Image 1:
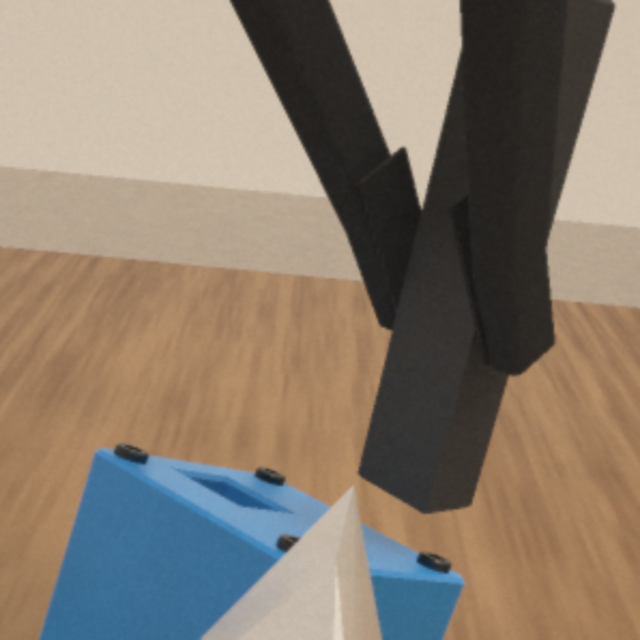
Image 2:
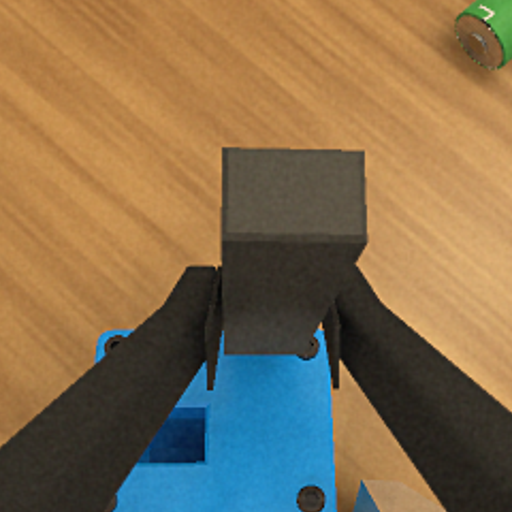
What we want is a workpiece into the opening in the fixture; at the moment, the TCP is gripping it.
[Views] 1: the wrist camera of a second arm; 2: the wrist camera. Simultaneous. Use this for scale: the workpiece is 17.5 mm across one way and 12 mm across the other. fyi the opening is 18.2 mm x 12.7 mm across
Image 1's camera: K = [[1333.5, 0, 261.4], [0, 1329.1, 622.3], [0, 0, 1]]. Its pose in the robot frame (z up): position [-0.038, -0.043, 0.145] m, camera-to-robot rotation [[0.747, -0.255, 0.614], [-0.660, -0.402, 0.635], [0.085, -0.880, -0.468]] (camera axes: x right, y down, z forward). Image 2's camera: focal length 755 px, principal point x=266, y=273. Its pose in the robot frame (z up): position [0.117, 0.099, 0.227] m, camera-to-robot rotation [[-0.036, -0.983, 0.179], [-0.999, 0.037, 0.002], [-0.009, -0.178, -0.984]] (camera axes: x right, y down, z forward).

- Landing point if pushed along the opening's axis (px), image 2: x=263, y=346
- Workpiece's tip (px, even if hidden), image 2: x=263, y=329
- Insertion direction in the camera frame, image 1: [-0.31, 0.91, 0.26]
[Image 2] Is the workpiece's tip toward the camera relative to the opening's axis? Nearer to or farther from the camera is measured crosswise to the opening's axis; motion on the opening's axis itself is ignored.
No
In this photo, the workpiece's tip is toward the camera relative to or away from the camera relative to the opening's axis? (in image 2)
Away
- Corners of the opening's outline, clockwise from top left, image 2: x=126, y=406, x=205, y=406, x=203, y=461, x=122, y=461
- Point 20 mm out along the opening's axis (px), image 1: x=268, y=385
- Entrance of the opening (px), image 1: x=233, y=490
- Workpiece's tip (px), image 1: x=413, y=493
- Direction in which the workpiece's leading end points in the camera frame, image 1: [-0.19, 0.87, 0.45]
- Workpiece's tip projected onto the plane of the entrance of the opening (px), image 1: x=393, y=545
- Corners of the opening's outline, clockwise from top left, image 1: x=177, y=470, x=227, y=477, x=290, y=511, x=240, y=504
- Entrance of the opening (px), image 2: x=164, y=433
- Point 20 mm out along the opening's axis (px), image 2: x=151, y=405
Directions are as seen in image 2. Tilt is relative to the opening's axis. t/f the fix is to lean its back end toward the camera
false
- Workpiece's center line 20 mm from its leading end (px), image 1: x=441, y=387
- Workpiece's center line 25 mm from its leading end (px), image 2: x=268, y=304
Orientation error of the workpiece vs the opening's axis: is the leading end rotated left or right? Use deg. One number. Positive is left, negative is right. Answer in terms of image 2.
1
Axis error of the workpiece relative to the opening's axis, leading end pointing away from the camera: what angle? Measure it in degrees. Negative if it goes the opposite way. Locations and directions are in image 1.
12
